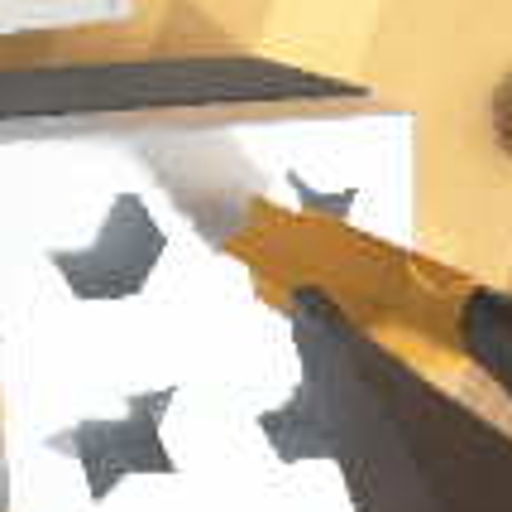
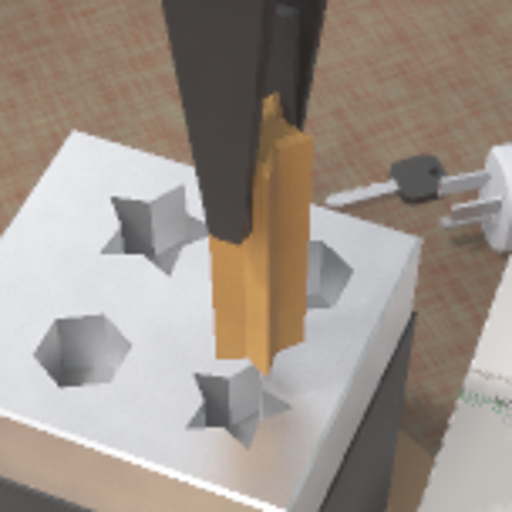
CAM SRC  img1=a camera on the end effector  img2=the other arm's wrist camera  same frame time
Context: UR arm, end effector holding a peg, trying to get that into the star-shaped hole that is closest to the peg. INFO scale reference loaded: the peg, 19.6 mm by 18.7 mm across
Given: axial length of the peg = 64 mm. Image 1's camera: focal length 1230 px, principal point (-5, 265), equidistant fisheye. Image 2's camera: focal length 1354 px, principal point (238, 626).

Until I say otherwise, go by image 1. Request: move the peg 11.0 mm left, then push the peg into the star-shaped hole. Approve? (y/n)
No. That move goes the wrong way. Tilt the peg's back end 4.7° left, pivoting on its tip. Shift the peg 11.0 mm right. Then guide it straight in.
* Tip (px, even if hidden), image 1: (267, 242)
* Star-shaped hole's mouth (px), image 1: (309, 229)
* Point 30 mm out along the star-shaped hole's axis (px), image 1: (362, 267)
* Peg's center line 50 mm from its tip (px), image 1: (384, 306)
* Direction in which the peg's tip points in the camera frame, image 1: [-0.14, -0.20, 0.97]
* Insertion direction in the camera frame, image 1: [-0.06, -0.24, 0.97]
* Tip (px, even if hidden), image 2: (257, 341)
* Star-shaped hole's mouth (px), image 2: (235, 403)
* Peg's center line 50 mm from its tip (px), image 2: (255, 183)
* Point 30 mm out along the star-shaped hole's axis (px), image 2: (233, 312)
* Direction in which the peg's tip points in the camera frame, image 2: [0.02, 0.38, 0.92]
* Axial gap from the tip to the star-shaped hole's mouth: 8.9 mm
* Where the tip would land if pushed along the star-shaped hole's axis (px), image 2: (257, 367)
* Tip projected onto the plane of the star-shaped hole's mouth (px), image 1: (254, 231)
